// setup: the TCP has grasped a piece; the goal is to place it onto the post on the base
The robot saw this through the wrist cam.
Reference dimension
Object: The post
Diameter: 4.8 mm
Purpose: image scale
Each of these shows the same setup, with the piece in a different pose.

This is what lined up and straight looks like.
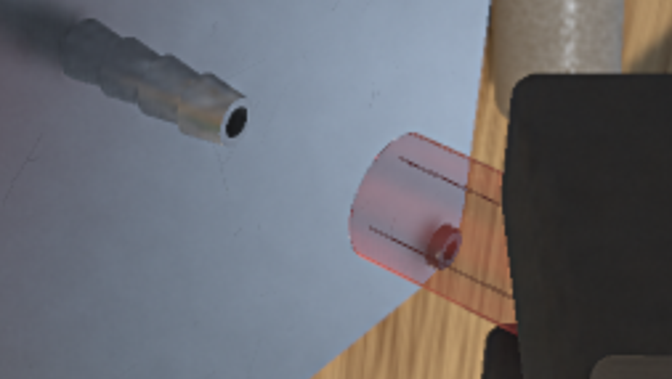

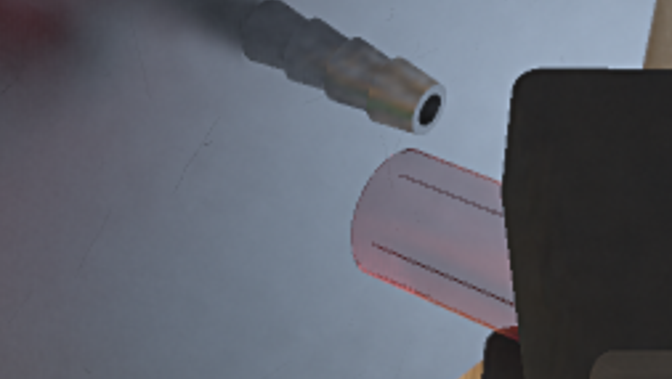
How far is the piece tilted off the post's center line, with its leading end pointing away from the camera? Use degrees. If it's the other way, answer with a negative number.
2.8
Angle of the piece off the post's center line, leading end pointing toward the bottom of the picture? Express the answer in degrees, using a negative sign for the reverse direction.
4.8
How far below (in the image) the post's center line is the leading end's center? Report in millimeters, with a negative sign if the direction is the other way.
7.2
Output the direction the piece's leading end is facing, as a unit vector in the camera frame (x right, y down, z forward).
[-0.76, -0.36, 0.55]

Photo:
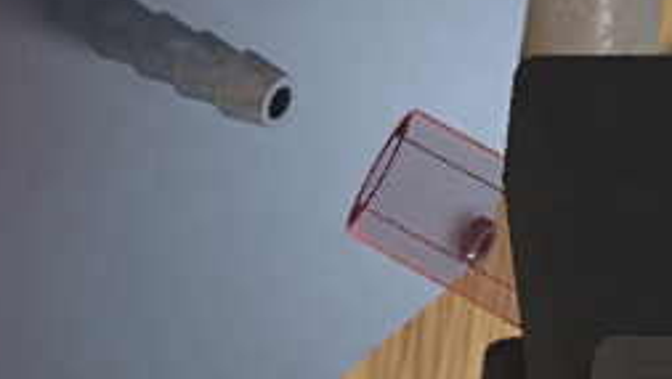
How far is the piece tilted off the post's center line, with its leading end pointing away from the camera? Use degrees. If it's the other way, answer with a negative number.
-20.2
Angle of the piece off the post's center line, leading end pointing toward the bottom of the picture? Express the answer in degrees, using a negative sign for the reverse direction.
-3.4
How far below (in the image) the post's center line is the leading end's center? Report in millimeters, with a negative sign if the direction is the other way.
1.2
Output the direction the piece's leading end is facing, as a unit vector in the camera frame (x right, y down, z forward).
[-0.86, -0.49, 0.13]

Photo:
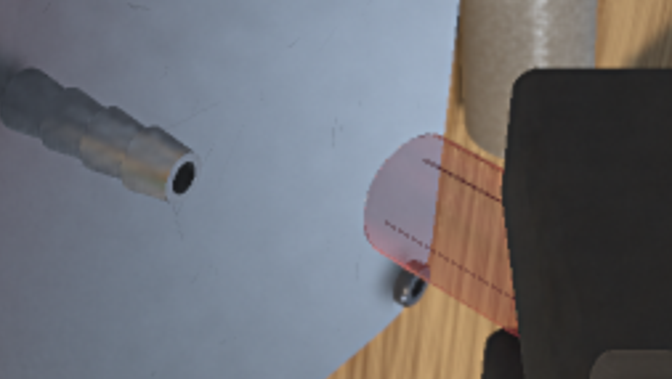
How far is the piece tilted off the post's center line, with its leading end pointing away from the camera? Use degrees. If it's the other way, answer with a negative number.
12.1
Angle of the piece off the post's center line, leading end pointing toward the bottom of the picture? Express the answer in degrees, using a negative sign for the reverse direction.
-4.4
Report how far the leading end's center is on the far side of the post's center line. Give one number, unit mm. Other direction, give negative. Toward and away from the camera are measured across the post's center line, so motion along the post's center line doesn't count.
9.1
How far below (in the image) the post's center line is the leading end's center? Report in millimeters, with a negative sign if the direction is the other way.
-5.6
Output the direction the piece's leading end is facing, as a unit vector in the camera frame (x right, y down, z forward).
[-0.64, -0.44, 0.63]

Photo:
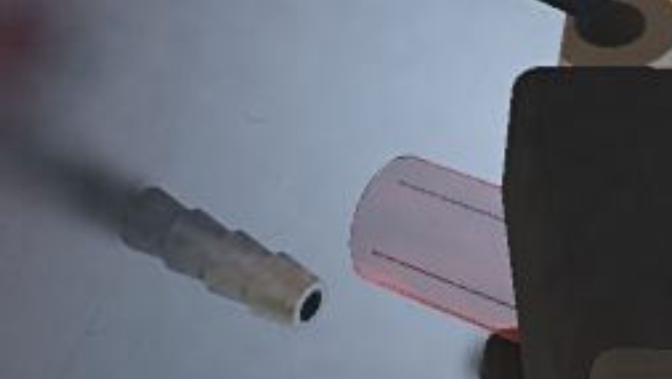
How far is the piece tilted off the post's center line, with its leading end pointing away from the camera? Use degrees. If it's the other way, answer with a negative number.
5.3
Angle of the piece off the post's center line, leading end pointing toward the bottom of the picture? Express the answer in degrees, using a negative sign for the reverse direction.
4.2
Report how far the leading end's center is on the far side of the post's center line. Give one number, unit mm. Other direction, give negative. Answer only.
3.0
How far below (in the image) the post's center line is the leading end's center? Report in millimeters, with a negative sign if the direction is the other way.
-7.6
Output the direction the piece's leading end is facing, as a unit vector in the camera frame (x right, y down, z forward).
[-0.77, -0.33, 0.55]

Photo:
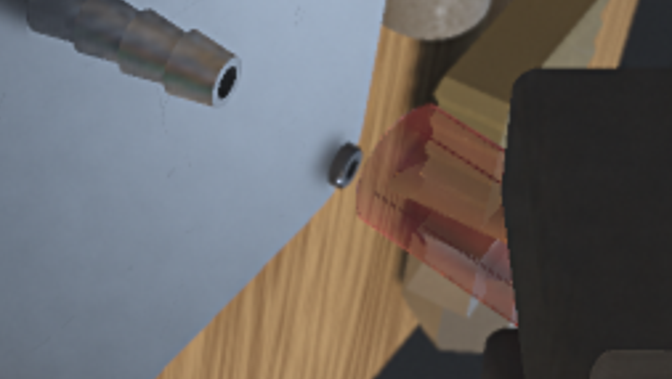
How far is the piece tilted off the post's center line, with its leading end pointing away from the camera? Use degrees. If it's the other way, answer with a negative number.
8.9
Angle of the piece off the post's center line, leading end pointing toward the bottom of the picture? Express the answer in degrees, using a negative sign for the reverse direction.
-7.8
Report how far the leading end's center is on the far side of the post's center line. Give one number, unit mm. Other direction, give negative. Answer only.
3.0
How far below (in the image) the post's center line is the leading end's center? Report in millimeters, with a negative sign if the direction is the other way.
0.1
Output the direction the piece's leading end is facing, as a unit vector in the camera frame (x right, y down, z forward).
[-0.72, -0.53, 0.44]

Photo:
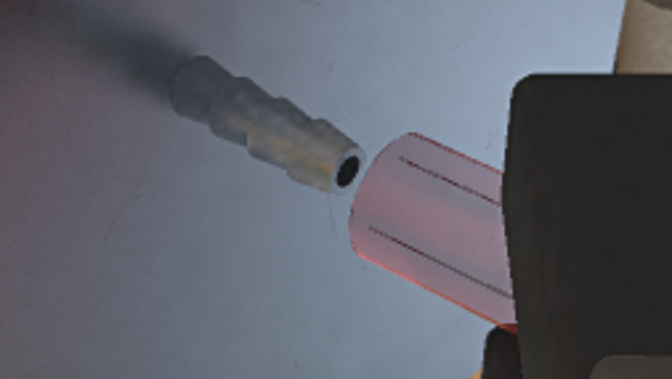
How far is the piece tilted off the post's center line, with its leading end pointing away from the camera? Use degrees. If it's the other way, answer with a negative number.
-3.4
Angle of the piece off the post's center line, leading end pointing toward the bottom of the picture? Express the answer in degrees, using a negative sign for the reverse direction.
3.2
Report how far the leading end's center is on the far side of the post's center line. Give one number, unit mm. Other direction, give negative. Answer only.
0.1
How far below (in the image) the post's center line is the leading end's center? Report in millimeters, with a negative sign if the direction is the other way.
0.0
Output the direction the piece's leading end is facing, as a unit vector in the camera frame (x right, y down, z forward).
[-0.78, -0.42, 0.47]

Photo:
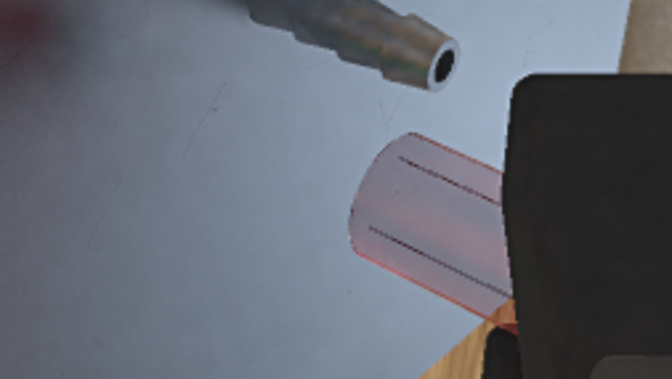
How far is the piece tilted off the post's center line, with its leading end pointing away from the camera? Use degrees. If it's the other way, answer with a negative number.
0.0
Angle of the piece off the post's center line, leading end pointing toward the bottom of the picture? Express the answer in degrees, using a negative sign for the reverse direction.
0.0
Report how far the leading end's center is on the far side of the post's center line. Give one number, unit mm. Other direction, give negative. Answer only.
-0.1
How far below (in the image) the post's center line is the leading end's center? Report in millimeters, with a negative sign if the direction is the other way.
9.2
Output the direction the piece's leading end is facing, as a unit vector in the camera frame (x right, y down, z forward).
[-0.78, -0.42, 0.47]
